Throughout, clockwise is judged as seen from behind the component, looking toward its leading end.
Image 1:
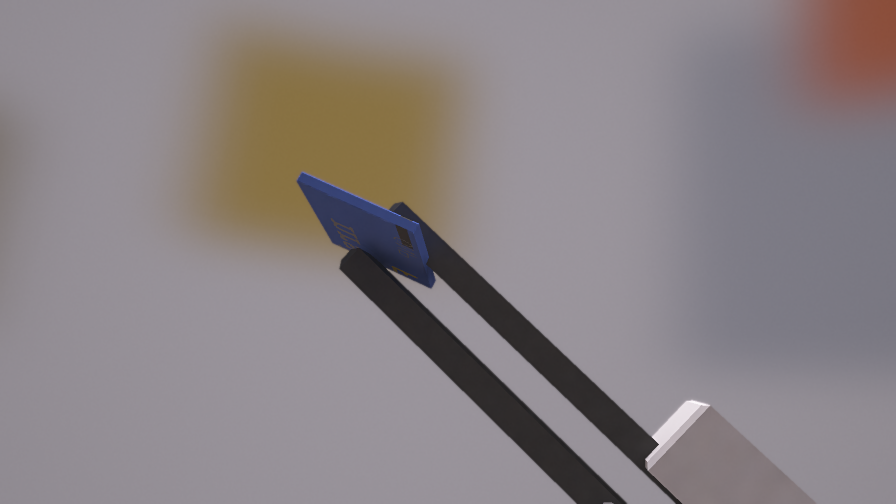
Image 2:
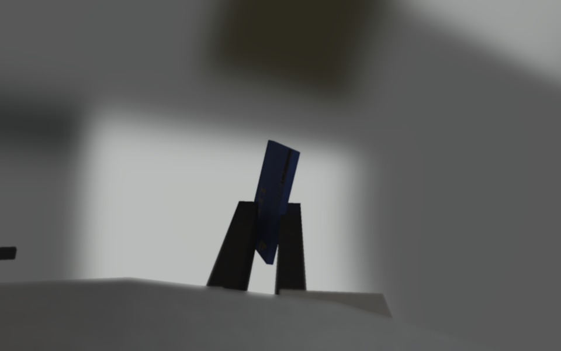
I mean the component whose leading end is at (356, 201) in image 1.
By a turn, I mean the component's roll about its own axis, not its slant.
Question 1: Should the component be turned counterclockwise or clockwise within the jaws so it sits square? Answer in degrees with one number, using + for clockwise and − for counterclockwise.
-19
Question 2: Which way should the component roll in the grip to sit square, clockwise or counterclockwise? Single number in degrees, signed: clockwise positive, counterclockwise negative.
-19
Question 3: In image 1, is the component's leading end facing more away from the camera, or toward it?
toward
